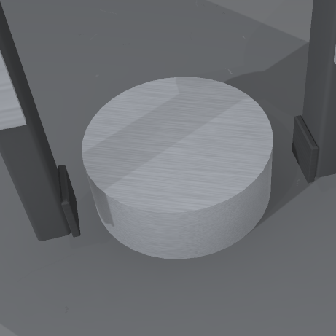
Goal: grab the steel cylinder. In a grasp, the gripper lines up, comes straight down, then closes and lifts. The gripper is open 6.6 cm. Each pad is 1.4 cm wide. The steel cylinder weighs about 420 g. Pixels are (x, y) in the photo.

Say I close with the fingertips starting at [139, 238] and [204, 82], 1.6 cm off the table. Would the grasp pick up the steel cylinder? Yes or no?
Yes
